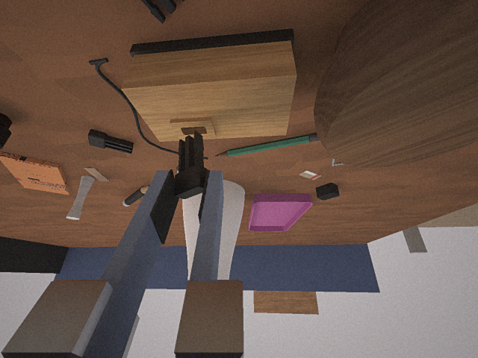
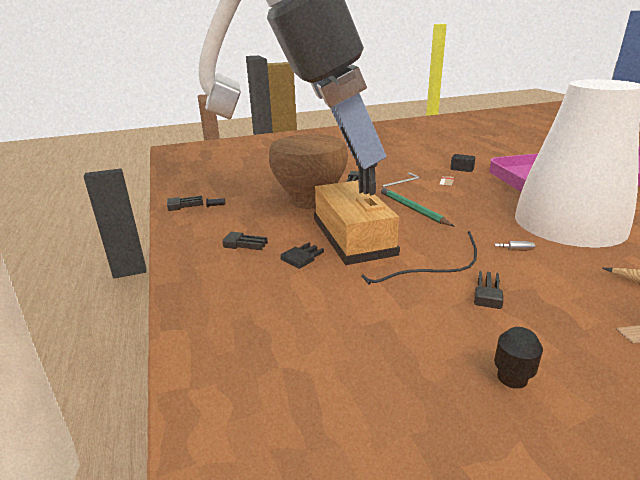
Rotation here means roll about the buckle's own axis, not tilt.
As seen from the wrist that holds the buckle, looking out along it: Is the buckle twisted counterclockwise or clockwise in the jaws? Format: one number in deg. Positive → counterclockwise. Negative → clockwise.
32
